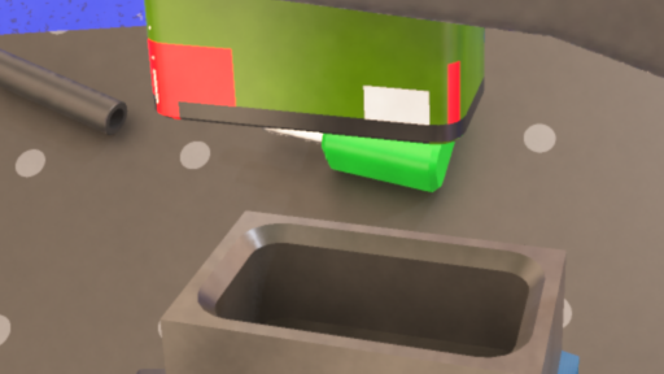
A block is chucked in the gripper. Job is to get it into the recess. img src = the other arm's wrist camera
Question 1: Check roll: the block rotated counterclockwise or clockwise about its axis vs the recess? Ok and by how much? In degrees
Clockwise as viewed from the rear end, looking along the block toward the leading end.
0°
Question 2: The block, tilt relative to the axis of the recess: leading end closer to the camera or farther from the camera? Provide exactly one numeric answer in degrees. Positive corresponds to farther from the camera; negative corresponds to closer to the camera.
0
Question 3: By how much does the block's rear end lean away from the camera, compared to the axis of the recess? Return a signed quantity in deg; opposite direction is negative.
0
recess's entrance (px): (373, 283)
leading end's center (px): (321, 101)
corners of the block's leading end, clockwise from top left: (145, 118), (209, 61), (488, 85), (459, 150)
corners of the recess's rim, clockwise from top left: (260, 227), (533, 262), (511, 351), (202, 305)
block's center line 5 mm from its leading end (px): (319, 42)
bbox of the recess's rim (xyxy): [202, 227, 533, 351]
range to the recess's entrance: 9.1 cm
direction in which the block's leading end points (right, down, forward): [0.02, 0.94, 0.34]
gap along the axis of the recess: 16.9 mm
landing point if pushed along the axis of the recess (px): (329, 283)
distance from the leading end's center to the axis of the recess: 3.7 mm
